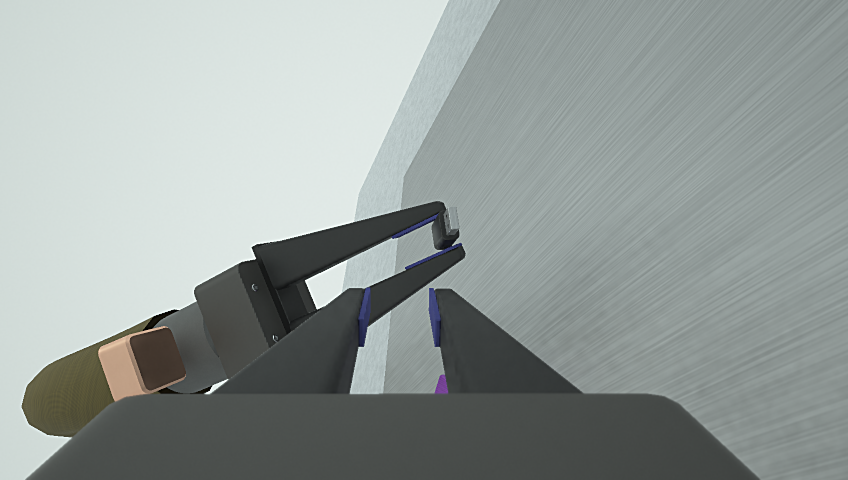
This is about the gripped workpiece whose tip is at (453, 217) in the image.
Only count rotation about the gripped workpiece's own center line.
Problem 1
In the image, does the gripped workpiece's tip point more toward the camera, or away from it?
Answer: toward

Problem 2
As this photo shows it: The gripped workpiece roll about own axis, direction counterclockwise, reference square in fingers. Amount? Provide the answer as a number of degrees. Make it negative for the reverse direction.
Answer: -17

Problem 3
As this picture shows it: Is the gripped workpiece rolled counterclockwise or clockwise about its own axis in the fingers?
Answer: clockwise
